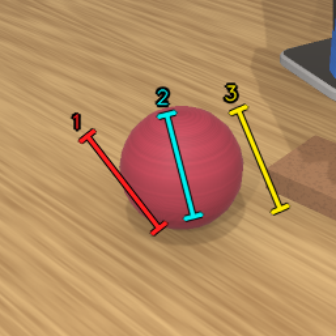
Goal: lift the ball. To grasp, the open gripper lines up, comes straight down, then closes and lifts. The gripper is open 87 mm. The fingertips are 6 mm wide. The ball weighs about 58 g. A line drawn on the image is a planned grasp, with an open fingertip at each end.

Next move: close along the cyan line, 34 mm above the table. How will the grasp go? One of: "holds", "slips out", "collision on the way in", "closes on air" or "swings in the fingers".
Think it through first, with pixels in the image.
Open fingertips: (166, 114) and (193, 216)
Way in: clear.
The fingers overlap it by 23 mm from their tips.
Width at the pads: 55 mm
Once gripped, the pads press on it about 10° from head-on.
Weight: about 58 g
Center of mass: (181, 167), 2 mm horizontally from the middle of where it's gripped
The pads can hold that.
Answer: holds
